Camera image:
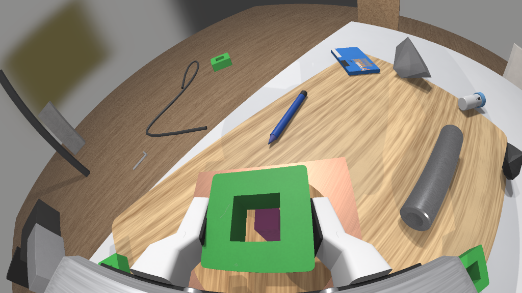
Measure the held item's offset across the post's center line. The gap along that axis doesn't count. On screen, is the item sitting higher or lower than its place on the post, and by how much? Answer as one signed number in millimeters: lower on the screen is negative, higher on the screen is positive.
-5 mm
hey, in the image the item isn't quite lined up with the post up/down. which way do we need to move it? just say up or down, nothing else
up
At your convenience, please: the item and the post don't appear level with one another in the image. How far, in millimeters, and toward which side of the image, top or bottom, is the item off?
Toward the bottom, 5 mm
